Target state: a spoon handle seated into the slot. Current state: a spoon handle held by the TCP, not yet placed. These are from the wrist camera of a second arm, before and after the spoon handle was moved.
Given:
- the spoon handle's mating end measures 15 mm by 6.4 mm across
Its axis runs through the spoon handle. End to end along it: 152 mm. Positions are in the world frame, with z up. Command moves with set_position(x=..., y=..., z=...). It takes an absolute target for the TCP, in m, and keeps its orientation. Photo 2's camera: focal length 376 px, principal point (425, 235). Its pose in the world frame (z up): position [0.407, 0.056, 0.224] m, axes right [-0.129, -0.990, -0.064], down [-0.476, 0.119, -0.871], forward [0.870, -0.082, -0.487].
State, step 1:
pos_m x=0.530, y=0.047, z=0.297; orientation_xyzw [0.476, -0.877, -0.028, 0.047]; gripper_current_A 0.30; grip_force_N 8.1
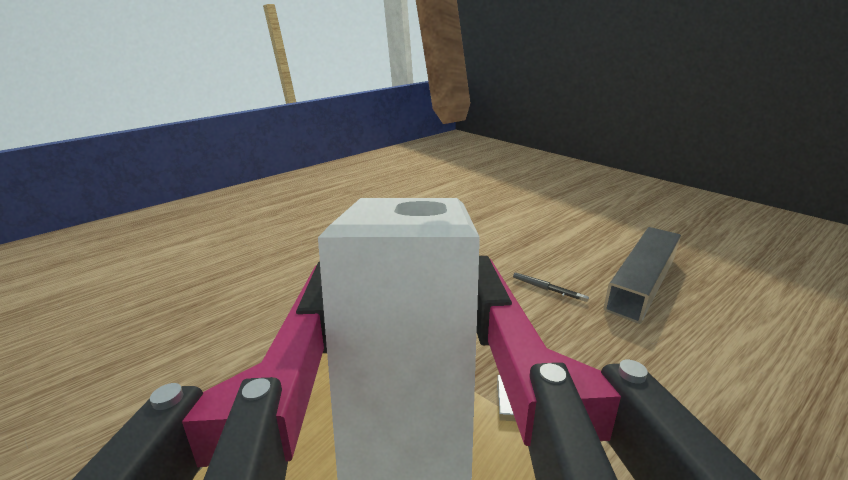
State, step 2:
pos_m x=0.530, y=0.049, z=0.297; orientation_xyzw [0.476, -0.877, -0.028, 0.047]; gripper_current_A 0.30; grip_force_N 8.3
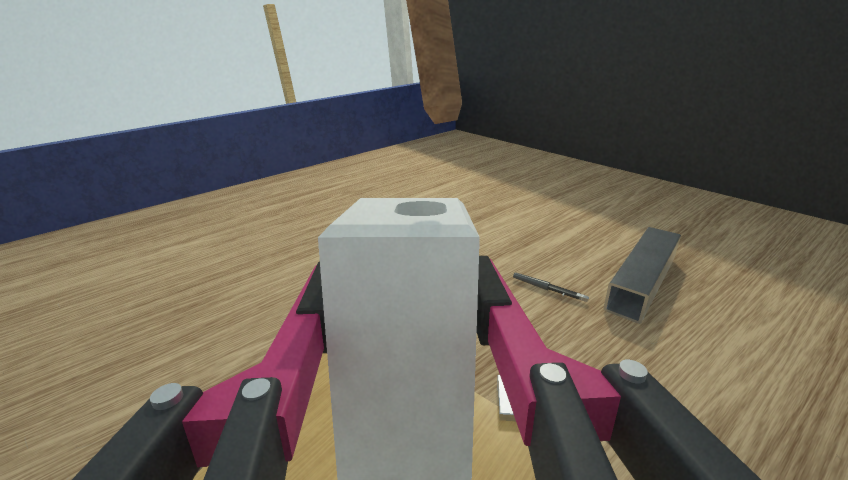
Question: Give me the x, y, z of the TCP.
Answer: x=0.530, y=0.049, z=0.297
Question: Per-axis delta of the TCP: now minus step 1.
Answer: x=0.000, y=0.002, z=0.000
